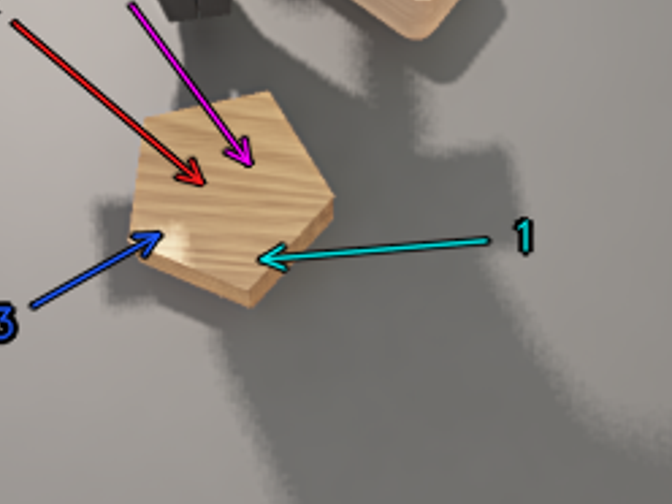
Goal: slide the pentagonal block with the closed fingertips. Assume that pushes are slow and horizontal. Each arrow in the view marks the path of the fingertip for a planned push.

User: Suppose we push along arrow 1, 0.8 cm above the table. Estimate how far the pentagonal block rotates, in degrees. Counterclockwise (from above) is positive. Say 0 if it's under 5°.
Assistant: -24
